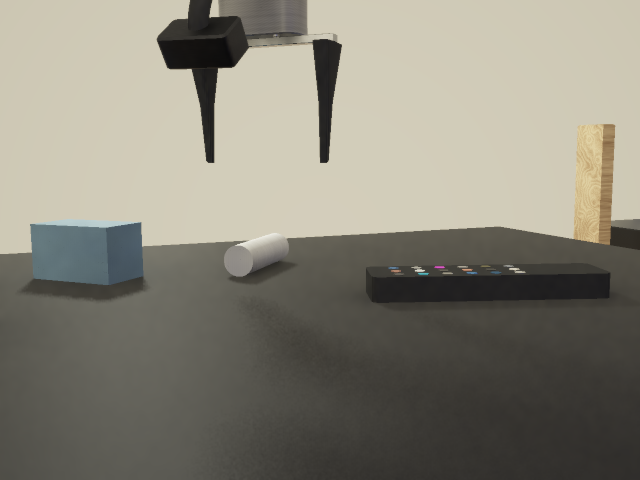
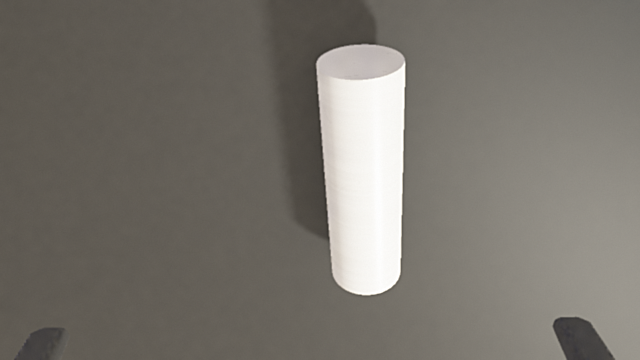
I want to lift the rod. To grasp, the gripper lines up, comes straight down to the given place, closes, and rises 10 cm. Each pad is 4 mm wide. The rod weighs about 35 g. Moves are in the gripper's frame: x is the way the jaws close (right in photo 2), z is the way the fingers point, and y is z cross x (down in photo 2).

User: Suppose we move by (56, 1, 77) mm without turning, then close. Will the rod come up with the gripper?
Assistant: No

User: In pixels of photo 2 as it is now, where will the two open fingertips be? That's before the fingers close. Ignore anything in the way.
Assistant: (341, 130) and (638, 126)

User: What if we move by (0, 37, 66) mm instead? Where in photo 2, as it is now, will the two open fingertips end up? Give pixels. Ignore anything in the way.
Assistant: (170, 245) and (451, 240)

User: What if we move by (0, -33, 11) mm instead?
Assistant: (37, 153) and (577, 145)
